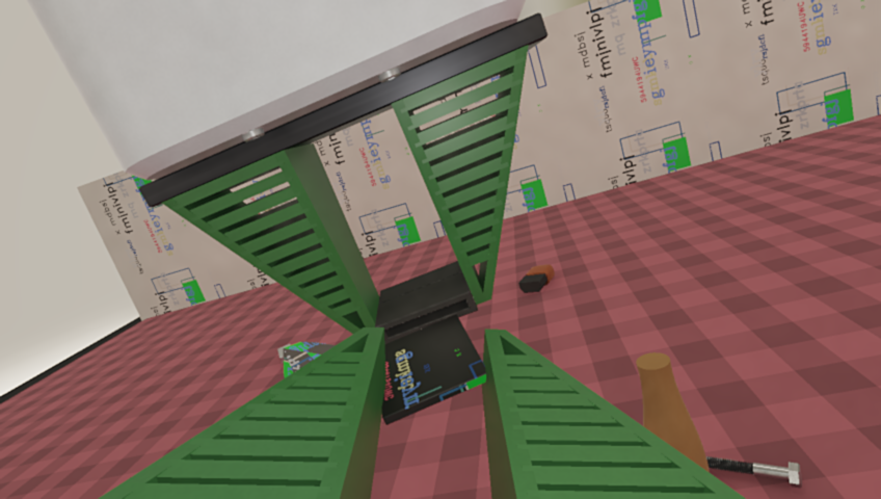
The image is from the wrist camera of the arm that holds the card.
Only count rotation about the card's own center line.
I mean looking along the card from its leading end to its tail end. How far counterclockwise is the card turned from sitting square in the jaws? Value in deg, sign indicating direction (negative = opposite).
-21
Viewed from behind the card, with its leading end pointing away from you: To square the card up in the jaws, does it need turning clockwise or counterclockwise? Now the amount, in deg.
Clockwise, 21°
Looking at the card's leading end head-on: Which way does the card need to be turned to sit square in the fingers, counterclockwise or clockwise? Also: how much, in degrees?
Counterclockwise, 21°
